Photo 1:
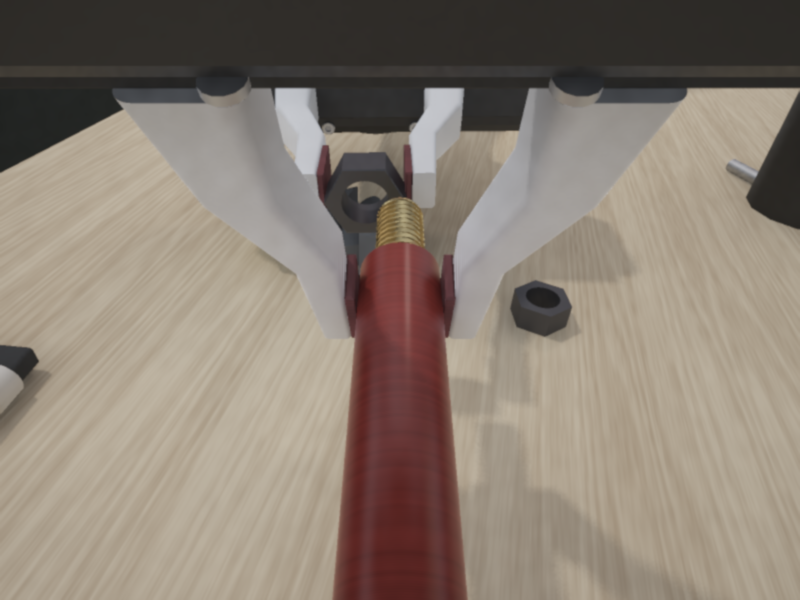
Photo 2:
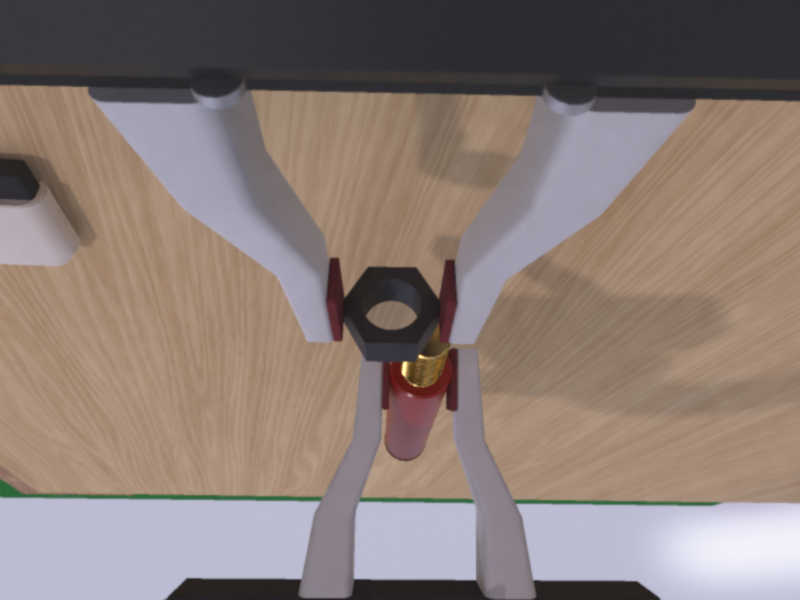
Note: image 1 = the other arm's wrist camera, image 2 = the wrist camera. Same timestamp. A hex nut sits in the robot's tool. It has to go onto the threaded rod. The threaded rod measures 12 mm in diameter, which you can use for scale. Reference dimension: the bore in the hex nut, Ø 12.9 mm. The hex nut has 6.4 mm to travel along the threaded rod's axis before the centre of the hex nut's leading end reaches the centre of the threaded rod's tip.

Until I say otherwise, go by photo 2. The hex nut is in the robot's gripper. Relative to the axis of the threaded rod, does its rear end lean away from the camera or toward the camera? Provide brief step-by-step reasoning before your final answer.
If it were straight, the hex nut would be seen about 25° from end-on
It's seen about 27° from end-on
Its rear end leans 27 - 25 = 2° away from the camera, so its leading end points toward the camera
=> away
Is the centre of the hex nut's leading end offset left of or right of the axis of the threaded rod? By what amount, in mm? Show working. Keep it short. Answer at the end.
Leading end at (391, 324), threaded rod at (428, 336)
Gap along the axis ≈ 6.4 mm
Pushed straight on, it lands at (390, 335)
Its miss has a component of 37.2 px left
Scale that way ≈ 4.05 px/mm
Offset = 37.2 / 4.05 = 9.2 mm
=> left, 9.2 mm
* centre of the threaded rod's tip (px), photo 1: (400, 216)
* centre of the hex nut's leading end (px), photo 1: (365, 203)
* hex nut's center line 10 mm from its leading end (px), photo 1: (366, 184)
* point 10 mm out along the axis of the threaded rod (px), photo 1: (400, 195)
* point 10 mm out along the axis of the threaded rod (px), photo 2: (432, 319)
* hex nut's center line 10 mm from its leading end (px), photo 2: (391, 303)
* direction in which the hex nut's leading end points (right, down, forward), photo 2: [-0.02, 0.50, 0.87]
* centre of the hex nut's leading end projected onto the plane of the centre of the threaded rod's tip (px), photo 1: (364, 216)
